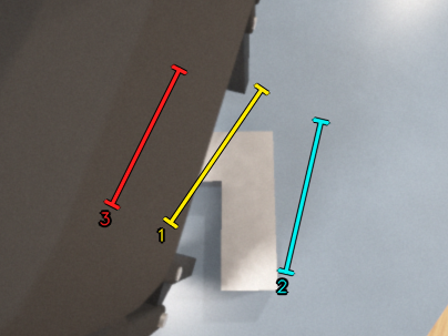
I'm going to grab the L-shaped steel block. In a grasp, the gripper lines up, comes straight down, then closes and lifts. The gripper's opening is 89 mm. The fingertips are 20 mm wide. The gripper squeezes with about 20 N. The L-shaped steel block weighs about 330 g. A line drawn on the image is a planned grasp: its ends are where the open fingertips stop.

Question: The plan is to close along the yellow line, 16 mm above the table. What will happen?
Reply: The fingers miss it, and close on air.
